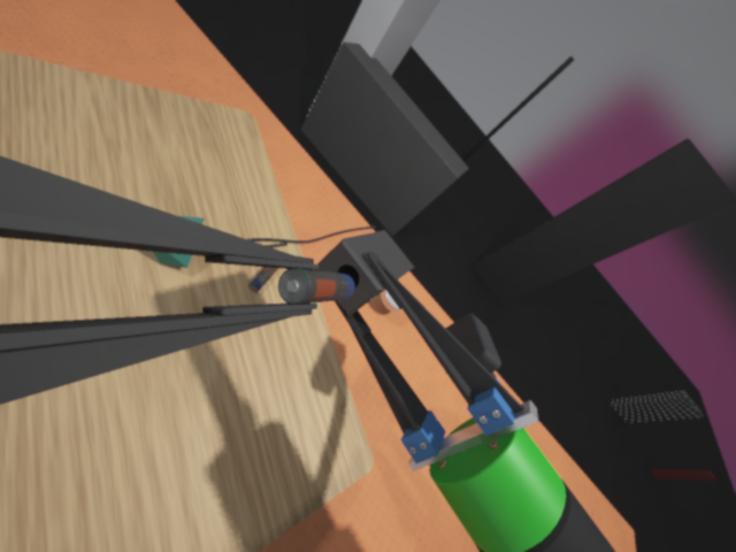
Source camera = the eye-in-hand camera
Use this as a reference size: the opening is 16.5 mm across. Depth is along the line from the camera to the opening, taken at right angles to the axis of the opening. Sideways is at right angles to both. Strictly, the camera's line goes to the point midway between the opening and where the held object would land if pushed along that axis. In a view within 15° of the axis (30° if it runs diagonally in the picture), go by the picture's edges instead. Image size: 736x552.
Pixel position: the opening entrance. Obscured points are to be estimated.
[347, 277]
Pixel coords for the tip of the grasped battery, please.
[342, 286]
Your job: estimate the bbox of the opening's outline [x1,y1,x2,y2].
[335, 264, 359, 290]
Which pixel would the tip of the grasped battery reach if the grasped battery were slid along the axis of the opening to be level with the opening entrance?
[359, 278]
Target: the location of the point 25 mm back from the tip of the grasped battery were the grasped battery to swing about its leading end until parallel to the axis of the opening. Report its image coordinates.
[317, 299]
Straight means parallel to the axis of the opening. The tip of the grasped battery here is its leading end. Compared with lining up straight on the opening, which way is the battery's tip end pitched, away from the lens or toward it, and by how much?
Away from the lens, 11.2°
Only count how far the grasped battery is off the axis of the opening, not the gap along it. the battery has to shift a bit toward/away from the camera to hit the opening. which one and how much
away, 7 mm
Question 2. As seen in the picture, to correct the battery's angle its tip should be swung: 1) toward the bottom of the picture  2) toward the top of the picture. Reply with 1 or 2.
2
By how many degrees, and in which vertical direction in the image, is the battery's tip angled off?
10.4° down
